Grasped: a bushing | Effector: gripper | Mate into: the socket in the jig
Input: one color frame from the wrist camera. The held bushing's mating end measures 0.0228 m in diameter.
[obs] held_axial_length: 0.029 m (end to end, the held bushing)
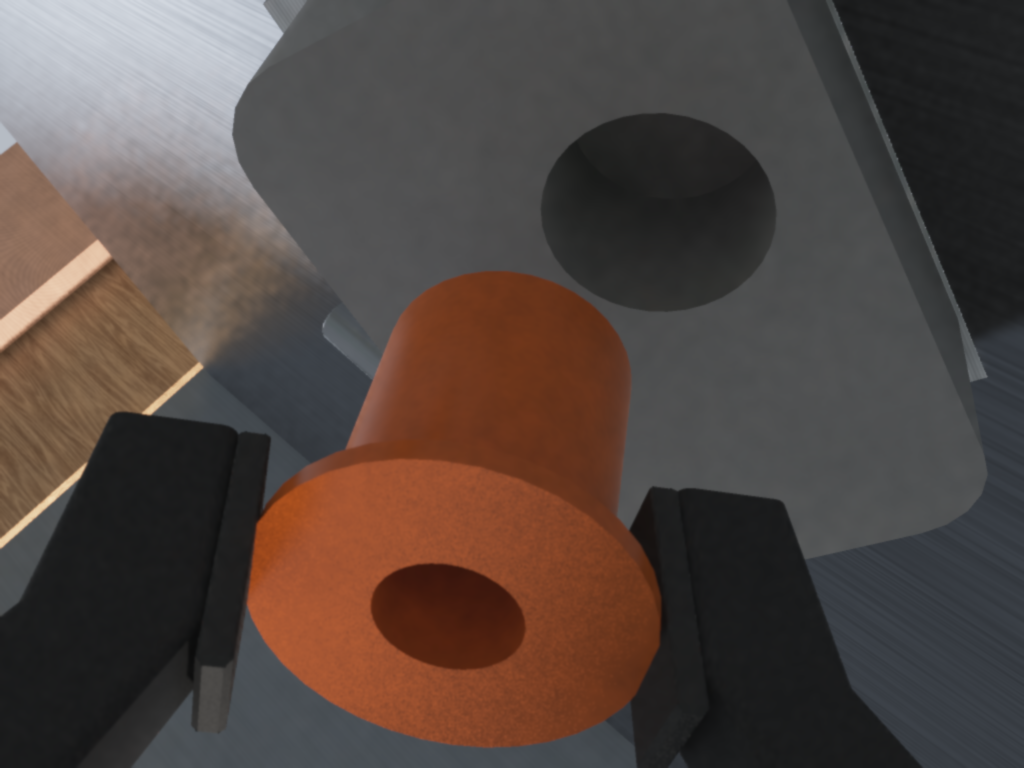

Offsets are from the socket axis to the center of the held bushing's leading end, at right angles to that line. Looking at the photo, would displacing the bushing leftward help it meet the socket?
No
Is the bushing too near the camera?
No
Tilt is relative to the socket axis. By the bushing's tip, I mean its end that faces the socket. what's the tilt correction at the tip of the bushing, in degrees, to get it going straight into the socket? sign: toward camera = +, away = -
+4°
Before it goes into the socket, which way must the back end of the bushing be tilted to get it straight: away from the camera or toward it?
The back end must be tilted 4° away from the camera.
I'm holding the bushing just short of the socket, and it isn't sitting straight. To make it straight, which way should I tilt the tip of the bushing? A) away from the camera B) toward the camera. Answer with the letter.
B
